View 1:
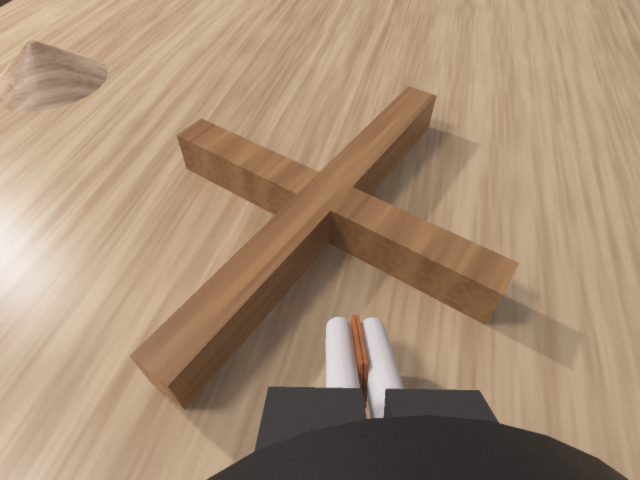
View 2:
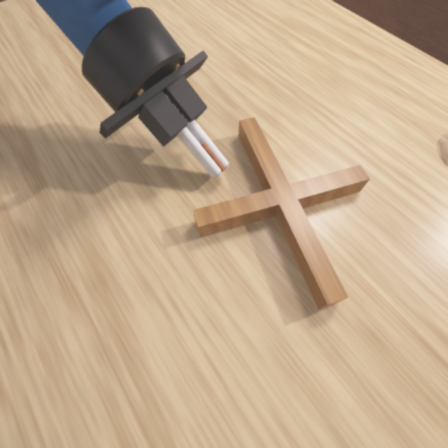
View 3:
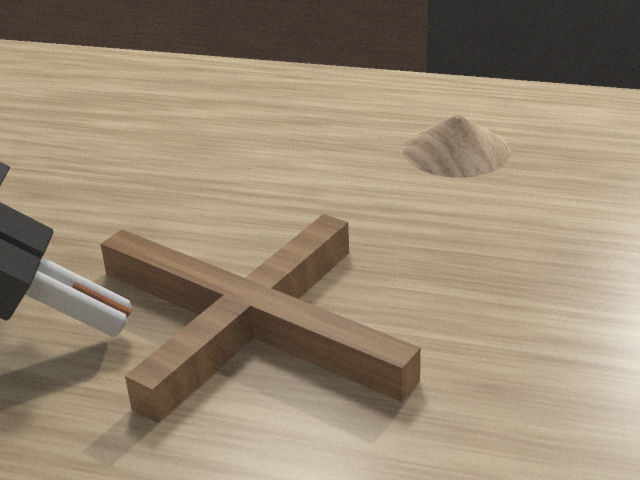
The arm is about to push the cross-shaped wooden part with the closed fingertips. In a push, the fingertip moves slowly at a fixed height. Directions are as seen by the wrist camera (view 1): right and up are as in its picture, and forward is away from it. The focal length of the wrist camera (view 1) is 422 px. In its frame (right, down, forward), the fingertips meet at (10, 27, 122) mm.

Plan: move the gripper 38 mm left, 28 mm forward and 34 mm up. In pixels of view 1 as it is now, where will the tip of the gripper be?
(242, 220)

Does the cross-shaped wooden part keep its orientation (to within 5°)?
No.
